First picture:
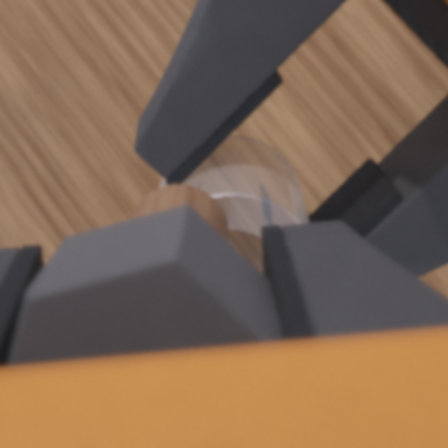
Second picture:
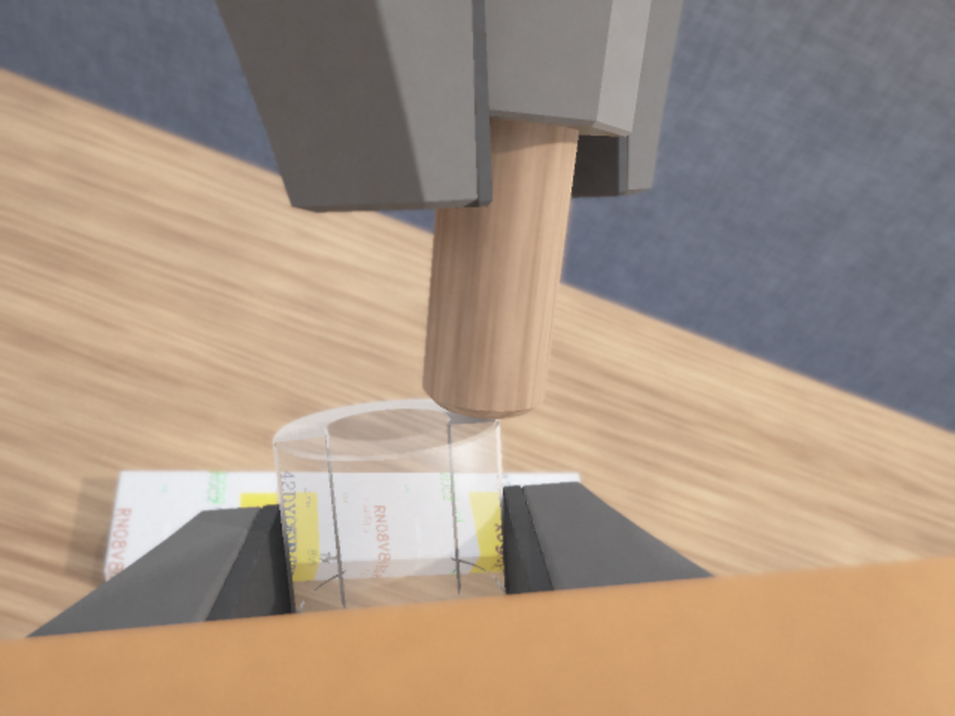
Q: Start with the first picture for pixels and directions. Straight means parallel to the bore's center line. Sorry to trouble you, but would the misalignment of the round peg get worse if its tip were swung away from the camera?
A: Yes
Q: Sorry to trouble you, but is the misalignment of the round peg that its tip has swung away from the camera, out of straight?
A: Yes
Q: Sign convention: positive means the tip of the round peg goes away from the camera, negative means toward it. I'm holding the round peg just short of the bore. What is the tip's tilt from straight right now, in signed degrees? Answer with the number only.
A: 11
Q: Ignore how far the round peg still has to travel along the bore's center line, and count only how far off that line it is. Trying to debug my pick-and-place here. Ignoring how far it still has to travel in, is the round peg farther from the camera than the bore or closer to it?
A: Closer
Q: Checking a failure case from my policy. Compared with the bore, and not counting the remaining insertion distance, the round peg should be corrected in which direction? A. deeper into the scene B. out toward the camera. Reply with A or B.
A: A
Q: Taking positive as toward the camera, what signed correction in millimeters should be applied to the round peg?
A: -7.8 mm
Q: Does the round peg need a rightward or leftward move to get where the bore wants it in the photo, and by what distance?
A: Rightward, 7.8 mm
